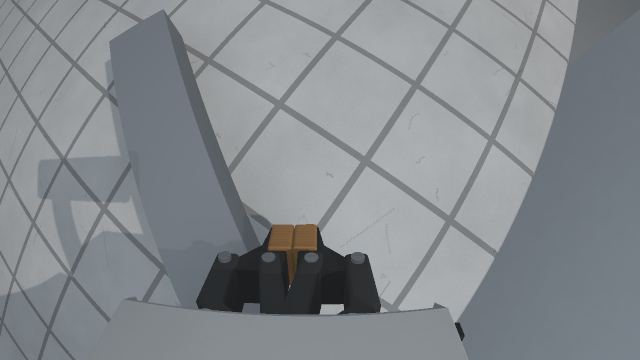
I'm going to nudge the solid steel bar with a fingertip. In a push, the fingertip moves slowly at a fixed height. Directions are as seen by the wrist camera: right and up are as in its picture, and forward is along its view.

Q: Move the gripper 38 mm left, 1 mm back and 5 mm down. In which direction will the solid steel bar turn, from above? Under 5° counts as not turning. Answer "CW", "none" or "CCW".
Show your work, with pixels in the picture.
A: The push goes from (295, 243) to (207, 252).
In the picture, it goes mostly left.
The center of mass is at (179, 163). Projected to the push's height, it's at (170, 158).
The push's line passes below the center of mass.
Pushing left, below the center of mass, turns it clockwise.
Answer: CW
